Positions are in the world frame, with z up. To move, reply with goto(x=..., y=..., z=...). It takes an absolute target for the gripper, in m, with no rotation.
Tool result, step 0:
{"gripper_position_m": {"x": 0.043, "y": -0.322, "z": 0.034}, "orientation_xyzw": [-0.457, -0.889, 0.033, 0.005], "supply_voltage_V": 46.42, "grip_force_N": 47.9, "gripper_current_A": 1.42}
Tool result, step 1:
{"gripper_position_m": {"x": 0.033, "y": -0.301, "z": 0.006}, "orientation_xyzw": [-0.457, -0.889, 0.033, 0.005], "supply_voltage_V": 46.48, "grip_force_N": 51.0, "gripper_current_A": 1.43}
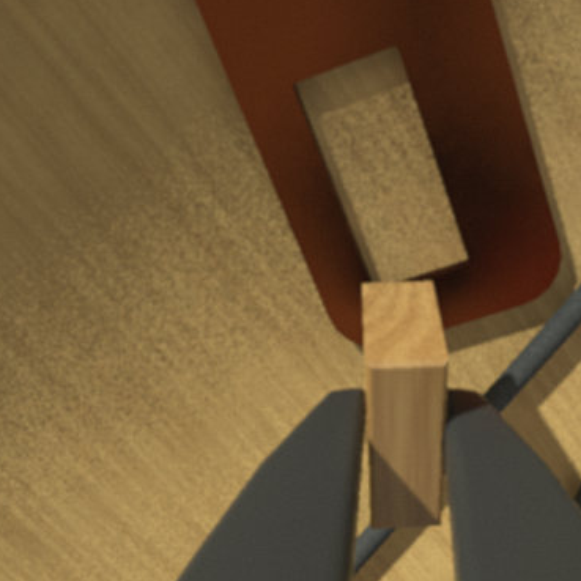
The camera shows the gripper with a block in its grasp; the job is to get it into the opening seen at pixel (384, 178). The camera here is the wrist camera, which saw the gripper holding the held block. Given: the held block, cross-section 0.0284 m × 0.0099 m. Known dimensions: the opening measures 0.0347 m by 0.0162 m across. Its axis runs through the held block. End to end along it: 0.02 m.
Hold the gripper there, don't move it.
goto(x=0.033, y=-0.301, z=0.006)
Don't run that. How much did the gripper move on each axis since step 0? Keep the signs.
{"x": -0.010, "y": 0.021, "z": -0.028}
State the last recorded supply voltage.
46.48 V
